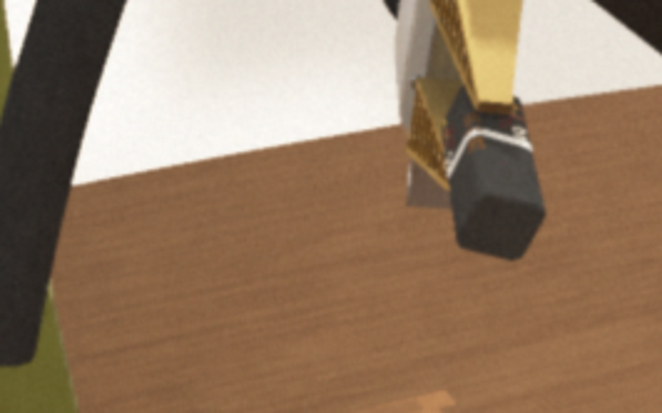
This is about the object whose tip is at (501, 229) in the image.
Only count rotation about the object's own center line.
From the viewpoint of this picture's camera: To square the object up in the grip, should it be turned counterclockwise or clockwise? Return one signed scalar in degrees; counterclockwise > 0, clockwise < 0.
14

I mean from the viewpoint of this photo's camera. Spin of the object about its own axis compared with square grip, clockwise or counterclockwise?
Clockwise

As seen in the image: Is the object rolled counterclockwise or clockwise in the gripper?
Clockwise
